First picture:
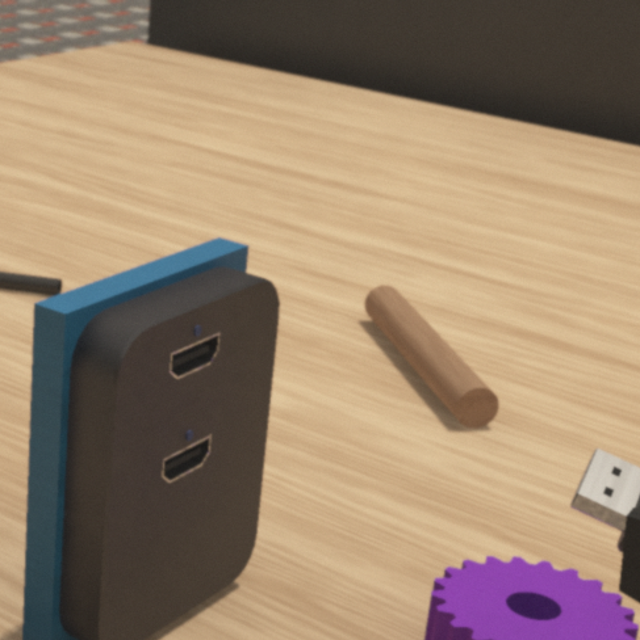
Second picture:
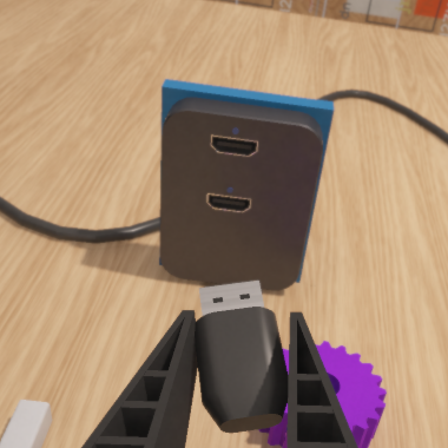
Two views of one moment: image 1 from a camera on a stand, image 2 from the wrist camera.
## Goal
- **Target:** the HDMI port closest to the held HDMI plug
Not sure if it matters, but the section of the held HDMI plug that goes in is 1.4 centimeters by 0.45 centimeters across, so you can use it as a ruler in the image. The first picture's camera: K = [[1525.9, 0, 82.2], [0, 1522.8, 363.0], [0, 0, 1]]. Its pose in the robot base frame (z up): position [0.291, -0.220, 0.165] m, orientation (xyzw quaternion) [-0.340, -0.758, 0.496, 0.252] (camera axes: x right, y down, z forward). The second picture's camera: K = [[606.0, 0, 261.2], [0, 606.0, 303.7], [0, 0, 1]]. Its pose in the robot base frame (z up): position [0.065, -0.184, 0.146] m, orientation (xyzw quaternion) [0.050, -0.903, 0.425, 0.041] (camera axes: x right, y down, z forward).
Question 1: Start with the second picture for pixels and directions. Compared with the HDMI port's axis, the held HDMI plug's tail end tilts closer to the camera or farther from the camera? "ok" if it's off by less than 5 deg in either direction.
Farther
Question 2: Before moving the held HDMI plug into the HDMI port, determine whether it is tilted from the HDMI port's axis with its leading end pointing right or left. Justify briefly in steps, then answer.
Leading end at (229, 289)
30 mm back along its center line: (248, 405)
If it were straight, that would be at (214, 383)
The difference has a component of 38.5 px right
At about 4.97 px/mm, that's 38.5 / 4.97 = 7.7 mm
Its tail end leans asin(7.7 / 30) = 15° that way, so its leading end points left
Answer: Left
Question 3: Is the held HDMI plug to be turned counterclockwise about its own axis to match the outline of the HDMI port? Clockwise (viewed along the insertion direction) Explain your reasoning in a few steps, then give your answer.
Across its leading end, its midline runs from (199, 293) to (259, 285)
Matched to the HDMI port, that would run from (199, 290) to (258, 287)
So it's rolled about 8° counterclockwise
Answer: No
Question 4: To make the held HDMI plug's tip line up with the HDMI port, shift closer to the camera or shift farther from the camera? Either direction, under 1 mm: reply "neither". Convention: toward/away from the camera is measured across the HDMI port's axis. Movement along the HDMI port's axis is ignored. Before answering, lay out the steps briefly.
The second picture: leading end at (229, 289), HDMI port at (234, 146)
The first picture: leading end at (581, 480), HDMI port at (194, 357)
Let g be the gap along the axis, d the offset away from the second picture's camera, and s the offset to the right in the second picture
s ≈ 5.6 mm
In the second picture it looks 31.8 mm out along the axis: 0.43 g + 0.9 d - 0.03 s = 31.8
In the first picture it looks 64.8 mm out along the axis: 0.85 g + 0.2 d + 0.49 s = 64.8
Solving: g = 72.8 mm, d = 0.7 mm
Answer: neither
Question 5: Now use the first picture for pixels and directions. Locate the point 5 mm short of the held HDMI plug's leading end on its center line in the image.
(611, 494)
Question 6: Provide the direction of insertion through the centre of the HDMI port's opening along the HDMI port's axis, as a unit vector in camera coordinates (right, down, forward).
[-0.77, -0.28, 0.58]
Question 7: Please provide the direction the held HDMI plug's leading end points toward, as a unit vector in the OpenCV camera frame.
[-0.86, -0.42, 0.28]
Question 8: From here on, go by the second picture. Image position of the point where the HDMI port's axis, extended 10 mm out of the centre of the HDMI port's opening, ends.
(231, 160)
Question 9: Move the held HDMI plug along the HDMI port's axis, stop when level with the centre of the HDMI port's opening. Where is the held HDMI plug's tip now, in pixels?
(250, 152)
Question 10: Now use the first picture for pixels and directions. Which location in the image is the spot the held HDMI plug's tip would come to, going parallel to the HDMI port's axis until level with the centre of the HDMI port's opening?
(211, 355)
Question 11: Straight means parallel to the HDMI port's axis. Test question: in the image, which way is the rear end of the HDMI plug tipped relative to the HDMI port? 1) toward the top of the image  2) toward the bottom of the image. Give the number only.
2
